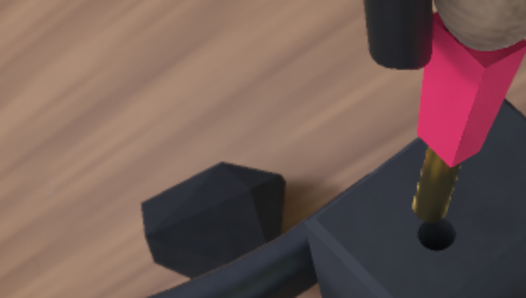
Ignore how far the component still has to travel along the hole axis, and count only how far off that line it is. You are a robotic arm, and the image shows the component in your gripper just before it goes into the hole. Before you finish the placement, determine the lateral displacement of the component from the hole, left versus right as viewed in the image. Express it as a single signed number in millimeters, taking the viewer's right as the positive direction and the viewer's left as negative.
-1 mm
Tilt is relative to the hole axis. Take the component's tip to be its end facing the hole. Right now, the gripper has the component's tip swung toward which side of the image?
Left
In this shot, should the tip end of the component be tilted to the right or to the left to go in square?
It should be tilted to the right.
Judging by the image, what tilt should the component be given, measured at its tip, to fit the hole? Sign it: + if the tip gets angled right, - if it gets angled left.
12°
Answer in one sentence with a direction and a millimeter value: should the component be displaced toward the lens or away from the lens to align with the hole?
It should be displaced 2 mm toward the lens.
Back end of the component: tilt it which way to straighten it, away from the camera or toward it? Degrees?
Toward the camera, 8°
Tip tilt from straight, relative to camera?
8° toward the camera.
